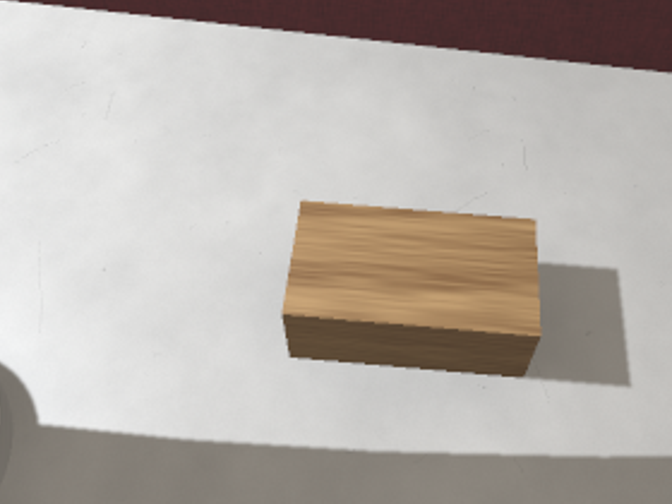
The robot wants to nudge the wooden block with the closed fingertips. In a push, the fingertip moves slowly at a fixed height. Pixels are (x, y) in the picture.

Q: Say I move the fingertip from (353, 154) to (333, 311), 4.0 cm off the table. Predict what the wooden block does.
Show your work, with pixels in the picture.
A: In the picture, it goes mostly down.
The center of mass is at (411, 288). Projected to the push's height, it's at (413, 270).
The push's line passes left of the center of mass.
Pushing down, left of the center of mass, turns it counterclockwise.
Answer: It slides, and turns counterclockwise by about 45° (seen from above).
